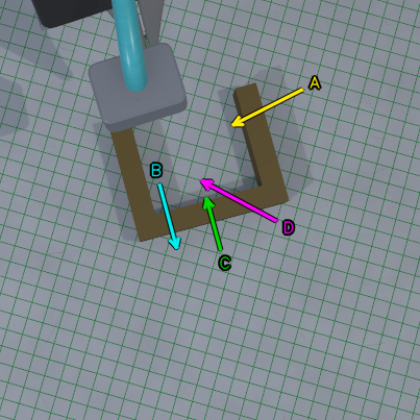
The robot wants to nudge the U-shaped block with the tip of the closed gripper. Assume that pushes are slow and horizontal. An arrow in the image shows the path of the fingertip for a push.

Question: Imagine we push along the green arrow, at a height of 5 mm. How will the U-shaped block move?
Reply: It slides along with almost no turn.
